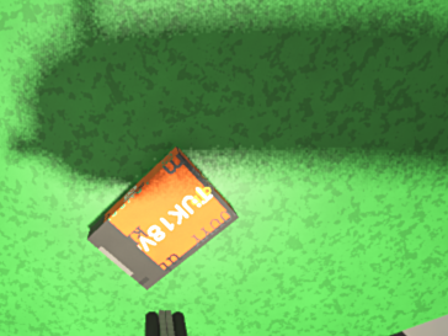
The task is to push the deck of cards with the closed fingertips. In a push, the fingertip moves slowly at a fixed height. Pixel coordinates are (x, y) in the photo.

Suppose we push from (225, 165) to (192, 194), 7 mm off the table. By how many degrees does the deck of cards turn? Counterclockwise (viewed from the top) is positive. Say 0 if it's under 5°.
0
